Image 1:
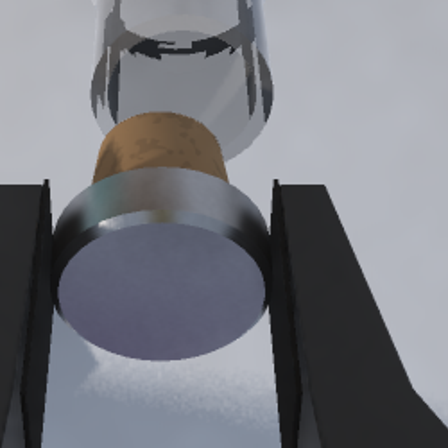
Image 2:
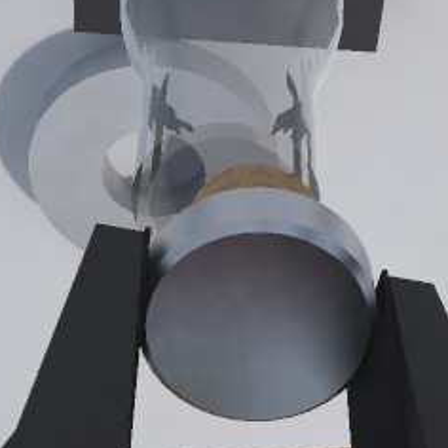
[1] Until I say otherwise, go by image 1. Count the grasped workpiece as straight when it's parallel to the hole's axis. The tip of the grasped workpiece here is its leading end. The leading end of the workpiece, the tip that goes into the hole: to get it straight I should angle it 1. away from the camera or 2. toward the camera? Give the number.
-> 1

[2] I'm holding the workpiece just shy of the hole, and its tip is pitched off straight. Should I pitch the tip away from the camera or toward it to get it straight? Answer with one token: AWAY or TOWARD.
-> AWAY

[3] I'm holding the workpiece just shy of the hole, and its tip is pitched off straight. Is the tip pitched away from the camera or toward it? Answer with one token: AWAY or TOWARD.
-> TOWARD

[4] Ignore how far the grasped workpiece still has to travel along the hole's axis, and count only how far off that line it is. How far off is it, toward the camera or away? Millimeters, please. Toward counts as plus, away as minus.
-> -3.9 mm

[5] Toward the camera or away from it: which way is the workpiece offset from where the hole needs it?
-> Away

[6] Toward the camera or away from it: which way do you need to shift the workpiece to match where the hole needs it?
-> Toward

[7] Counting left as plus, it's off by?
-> 2.9 mm
